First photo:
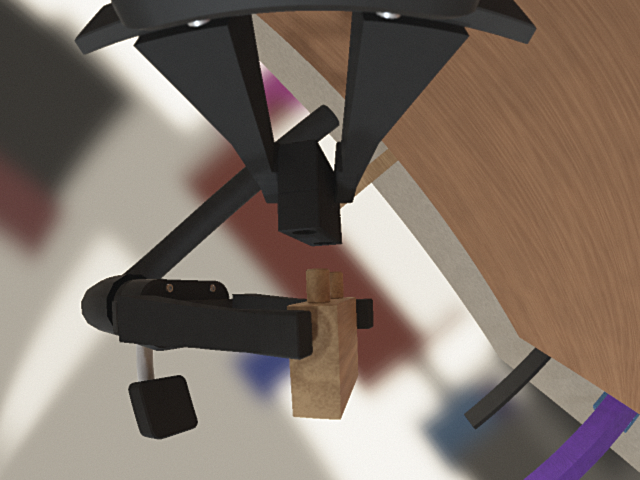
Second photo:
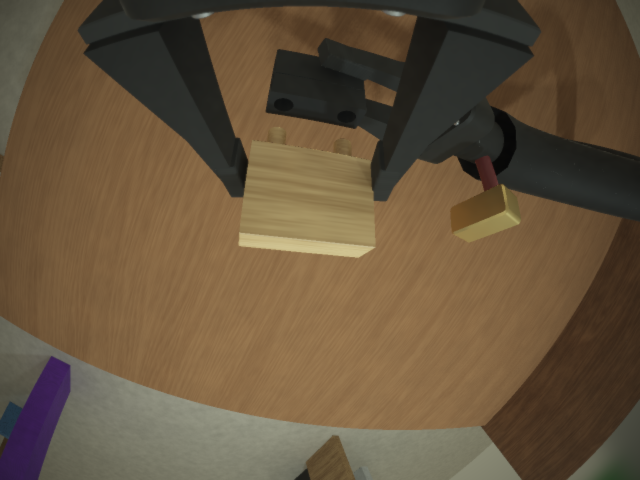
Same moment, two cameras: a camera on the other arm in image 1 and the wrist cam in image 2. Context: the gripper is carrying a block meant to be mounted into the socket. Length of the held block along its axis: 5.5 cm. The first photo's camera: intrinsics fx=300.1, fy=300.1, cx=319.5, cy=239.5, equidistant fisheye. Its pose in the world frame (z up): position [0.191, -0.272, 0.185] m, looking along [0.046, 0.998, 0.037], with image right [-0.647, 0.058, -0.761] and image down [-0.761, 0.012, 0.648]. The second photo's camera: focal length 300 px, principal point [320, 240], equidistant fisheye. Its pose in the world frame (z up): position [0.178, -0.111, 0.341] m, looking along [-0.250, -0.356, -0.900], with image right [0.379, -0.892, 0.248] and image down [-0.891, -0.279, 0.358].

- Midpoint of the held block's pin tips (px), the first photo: [326, 270]
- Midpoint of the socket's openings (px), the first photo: [315, 238]
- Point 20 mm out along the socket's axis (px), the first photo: [316, 284]
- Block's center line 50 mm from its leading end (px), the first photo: [331, 382]
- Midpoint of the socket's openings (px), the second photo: [315, 110]
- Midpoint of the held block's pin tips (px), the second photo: [310, 137]
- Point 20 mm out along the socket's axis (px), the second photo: [314, 142]
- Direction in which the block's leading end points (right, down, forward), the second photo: [0.02, -0.95, 0.30]
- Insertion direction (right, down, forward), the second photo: [0.02, -0.95, 0.30]
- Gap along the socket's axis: 0.0142 m
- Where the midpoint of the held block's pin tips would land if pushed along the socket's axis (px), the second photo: [311, 115]
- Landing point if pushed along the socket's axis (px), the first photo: [325, 238]
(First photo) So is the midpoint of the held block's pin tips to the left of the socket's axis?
No
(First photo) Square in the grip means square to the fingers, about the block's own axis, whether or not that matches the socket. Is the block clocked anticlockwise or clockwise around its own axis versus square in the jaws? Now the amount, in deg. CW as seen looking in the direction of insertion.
Clockwise, 14.7 degrees
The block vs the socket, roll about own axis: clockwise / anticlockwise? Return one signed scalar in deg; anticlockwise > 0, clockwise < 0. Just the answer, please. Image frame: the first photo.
-0.2
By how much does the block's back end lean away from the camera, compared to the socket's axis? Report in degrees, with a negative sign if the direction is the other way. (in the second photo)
0.0
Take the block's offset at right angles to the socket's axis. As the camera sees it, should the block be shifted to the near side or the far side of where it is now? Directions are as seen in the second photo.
the near side
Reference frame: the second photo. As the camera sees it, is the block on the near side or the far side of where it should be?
the far side
